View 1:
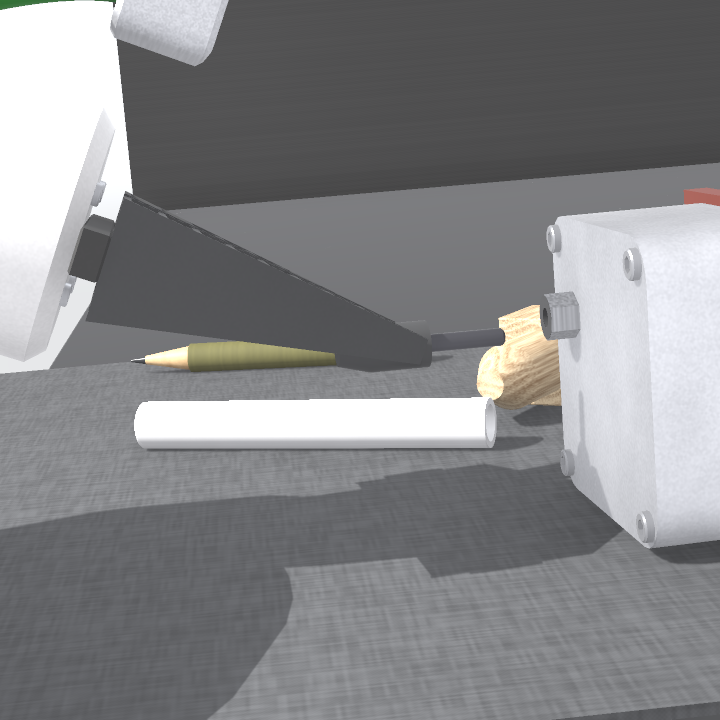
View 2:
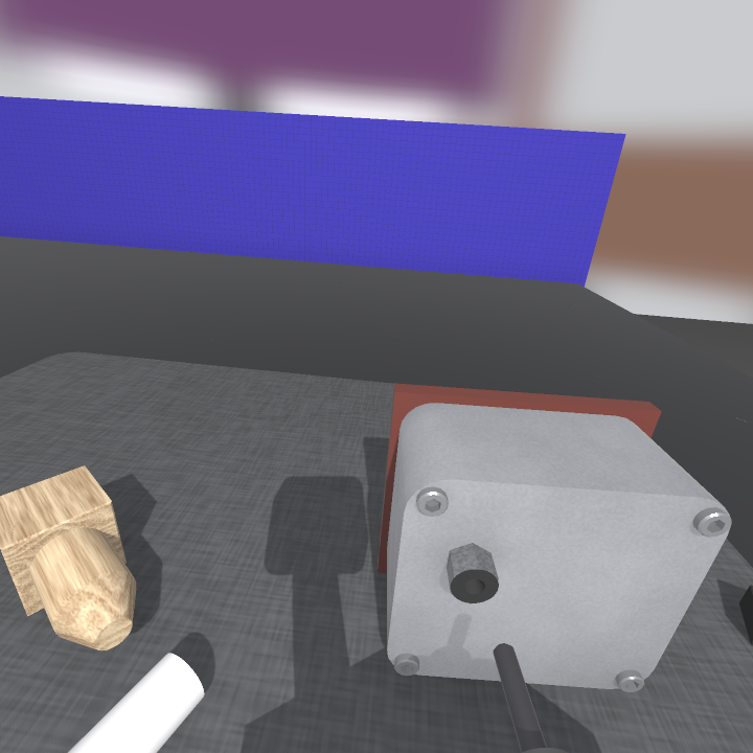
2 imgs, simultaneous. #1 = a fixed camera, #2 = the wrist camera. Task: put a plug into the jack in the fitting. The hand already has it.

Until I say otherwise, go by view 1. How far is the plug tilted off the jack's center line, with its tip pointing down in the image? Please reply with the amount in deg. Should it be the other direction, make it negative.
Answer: 1
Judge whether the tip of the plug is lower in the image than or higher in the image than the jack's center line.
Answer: lower
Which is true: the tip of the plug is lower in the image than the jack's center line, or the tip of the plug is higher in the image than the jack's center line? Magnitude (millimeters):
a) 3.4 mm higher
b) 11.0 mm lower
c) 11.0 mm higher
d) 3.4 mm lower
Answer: d
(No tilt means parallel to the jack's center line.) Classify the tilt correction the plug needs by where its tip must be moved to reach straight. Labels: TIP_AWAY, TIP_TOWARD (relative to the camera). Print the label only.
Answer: TIP_TOWARD
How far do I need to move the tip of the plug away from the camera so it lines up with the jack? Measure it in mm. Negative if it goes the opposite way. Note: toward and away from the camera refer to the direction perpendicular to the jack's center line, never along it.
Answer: 3.2
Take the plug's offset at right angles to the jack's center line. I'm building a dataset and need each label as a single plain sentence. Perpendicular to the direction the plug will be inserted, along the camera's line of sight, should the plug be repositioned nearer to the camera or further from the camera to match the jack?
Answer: It should be repositioned further from the camera.
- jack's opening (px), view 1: (545, 317)
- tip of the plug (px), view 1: (503, 336)
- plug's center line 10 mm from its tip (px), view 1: (461, 340)
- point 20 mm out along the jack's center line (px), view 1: (460, 326)
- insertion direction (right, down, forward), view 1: [0.99, -0.10, 0.13]
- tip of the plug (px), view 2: (502, 648)
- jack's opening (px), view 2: (474, 586)
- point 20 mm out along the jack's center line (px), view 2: (497, 690)
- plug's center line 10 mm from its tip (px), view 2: (520, 707)
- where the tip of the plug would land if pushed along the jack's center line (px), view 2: (489, 596)
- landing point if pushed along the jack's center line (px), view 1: (550, 331)
